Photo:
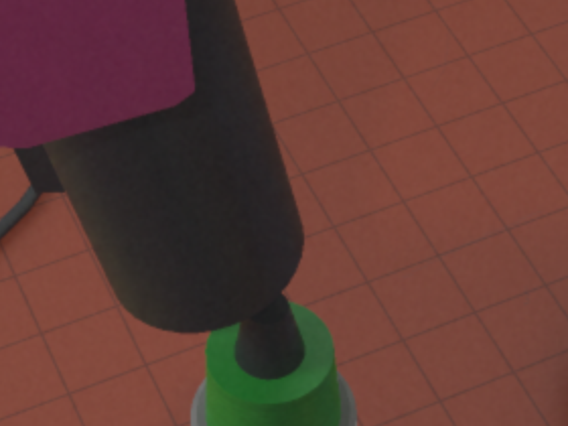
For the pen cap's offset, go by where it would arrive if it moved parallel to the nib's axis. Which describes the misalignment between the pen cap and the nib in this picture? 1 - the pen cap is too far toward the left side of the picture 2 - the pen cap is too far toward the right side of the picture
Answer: 1
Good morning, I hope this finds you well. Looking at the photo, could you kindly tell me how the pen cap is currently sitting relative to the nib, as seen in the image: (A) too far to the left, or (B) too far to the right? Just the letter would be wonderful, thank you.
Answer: A
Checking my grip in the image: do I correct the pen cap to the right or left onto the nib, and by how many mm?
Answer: Right, 5 mm
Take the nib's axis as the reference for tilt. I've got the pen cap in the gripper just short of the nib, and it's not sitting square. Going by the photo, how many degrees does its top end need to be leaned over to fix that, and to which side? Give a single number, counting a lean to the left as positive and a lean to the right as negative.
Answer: -9.6°
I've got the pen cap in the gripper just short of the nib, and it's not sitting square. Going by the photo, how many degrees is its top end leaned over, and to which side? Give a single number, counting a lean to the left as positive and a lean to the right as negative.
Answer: 9.6°
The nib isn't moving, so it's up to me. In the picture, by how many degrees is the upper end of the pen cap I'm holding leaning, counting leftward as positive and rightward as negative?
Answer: 9.6°
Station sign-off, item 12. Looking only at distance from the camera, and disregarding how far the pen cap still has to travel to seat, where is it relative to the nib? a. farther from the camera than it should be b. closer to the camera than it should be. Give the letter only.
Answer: a
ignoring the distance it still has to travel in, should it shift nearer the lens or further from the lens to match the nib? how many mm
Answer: nearer the lens, 3 mm
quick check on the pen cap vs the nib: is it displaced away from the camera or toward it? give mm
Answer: away from the camera, 3 mm
